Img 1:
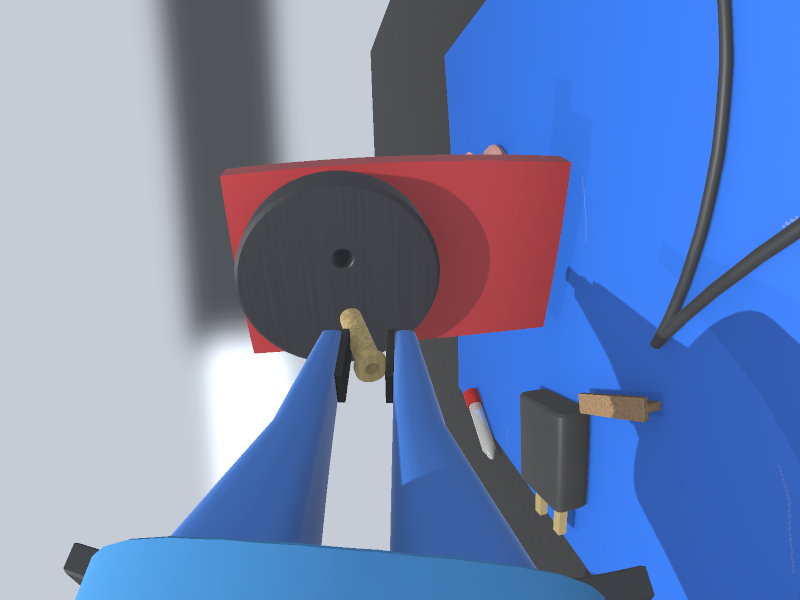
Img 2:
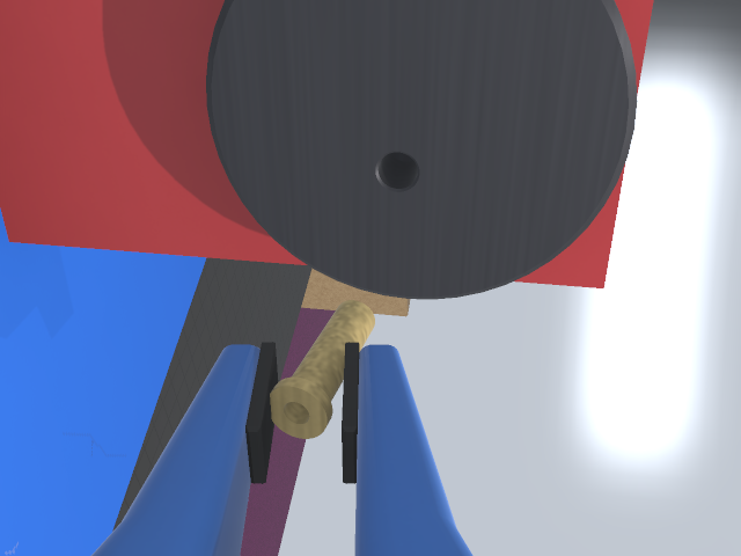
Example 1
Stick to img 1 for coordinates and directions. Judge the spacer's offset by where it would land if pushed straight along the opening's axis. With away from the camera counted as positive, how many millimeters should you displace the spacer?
4.0 mm
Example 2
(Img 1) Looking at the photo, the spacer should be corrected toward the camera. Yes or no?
No
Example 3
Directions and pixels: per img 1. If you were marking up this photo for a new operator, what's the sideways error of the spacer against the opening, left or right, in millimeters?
Right, 0.7 mm
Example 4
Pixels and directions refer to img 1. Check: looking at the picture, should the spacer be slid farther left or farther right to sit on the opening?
Farther left
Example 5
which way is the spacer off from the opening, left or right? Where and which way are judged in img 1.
right
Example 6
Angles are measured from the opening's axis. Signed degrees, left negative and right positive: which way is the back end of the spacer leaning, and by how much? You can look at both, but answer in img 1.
+10°
